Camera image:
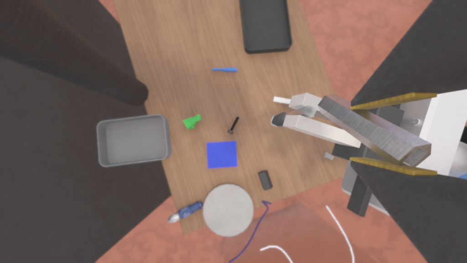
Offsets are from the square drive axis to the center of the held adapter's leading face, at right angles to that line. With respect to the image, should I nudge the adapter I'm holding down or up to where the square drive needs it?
down
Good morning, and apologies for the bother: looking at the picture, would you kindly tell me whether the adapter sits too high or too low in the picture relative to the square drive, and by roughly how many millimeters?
Too high, by 1.6 mm
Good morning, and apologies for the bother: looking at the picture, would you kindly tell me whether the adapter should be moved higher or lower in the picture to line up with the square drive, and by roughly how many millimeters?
Lower, by 1.6 mm
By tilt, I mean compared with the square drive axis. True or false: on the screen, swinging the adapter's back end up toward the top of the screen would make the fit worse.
False
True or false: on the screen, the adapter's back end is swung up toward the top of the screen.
False
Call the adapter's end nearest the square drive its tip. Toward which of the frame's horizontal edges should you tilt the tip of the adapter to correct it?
Toward the bottom edge
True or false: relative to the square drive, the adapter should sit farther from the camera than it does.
False
